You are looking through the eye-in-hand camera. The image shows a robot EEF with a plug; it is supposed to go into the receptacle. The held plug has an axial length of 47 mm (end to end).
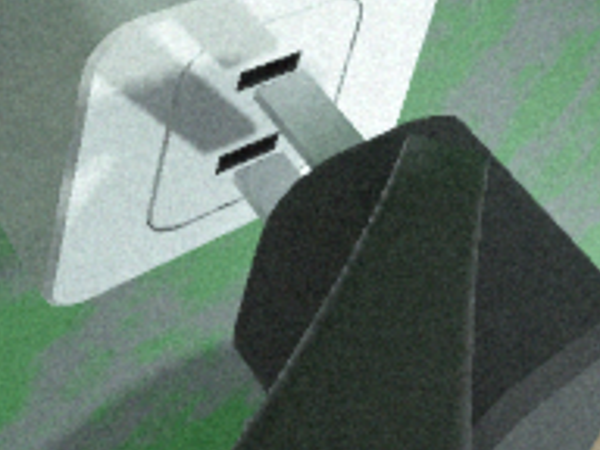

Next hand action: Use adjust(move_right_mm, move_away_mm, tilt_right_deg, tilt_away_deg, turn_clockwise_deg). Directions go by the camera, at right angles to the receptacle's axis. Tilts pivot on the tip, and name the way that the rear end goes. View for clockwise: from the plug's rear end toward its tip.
adjust(0.0, 0.0, 0, 0, 0)
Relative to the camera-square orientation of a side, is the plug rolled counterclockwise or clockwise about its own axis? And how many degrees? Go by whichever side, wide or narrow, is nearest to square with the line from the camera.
Clockwise, 33.7°
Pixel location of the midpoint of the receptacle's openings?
[258, 112]
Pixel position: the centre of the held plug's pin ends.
[267, 123]
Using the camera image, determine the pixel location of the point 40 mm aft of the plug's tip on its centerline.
[490, 402]
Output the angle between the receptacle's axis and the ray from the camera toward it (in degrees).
58.2°
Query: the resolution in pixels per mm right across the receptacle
9.6
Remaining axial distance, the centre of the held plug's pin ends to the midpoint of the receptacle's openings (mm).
1.8 mm
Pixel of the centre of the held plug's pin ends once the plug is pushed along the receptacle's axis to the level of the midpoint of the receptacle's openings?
[258, 112]
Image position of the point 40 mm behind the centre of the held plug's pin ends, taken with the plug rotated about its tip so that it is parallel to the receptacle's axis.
[489, 402]
